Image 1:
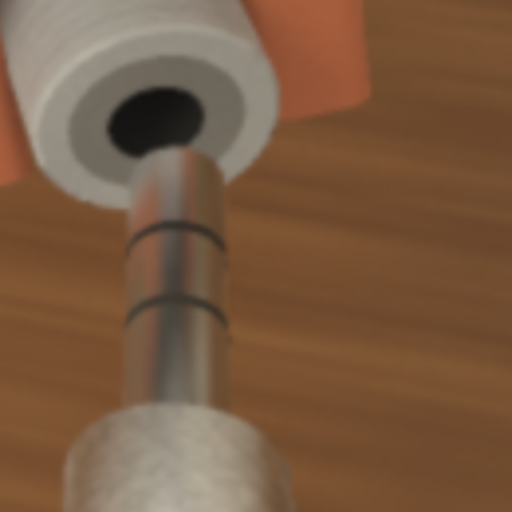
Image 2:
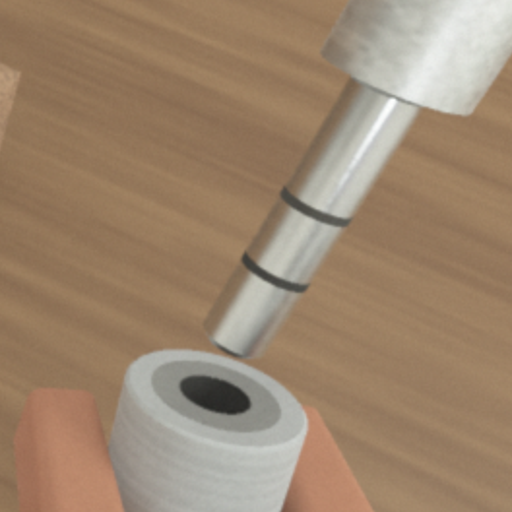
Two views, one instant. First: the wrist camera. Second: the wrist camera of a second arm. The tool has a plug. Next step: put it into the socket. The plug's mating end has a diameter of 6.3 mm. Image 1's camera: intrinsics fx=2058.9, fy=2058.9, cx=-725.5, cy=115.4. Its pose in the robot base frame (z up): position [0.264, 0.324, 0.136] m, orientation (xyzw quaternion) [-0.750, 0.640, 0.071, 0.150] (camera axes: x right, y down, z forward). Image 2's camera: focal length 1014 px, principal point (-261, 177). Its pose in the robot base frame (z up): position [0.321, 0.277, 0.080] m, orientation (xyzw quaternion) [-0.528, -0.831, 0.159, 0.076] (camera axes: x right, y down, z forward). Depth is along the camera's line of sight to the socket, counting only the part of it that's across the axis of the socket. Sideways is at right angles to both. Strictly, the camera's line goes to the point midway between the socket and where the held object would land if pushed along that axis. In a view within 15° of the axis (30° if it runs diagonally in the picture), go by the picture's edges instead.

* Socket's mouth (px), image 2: (214, 394)
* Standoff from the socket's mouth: 6 mm
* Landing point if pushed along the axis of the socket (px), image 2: (214, 395)
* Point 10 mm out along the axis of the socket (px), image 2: (238, 311)
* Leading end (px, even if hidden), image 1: (176, 174)
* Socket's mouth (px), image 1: (155, 123)
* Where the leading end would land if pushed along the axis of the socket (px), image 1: (155, 121)
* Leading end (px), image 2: (229, 344)
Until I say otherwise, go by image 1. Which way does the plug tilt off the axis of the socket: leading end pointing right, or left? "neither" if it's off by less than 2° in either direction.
Right
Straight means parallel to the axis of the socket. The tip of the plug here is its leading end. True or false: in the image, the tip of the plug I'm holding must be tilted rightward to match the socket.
False
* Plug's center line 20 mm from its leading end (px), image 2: (333, 176)
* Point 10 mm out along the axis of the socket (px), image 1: (189, 209)
